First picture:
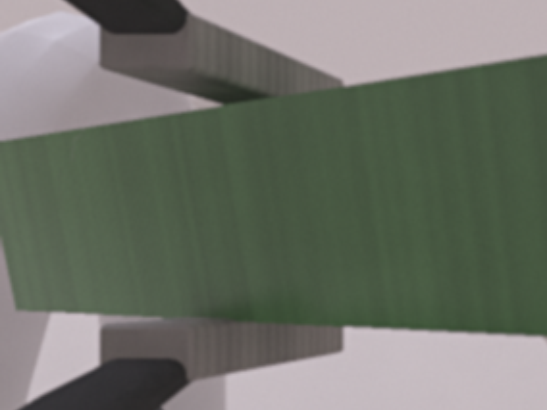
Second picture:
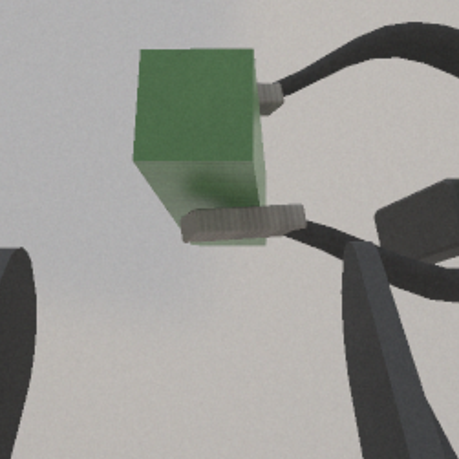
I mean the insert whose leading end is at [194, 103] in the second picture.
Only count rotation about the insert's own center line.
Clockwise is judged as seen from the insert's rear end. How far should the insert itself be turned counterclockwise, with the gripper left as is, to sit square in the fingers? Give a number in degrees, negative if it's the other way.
-9

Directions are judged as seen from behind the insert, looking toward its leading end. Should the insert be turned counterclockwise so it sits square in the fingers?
No
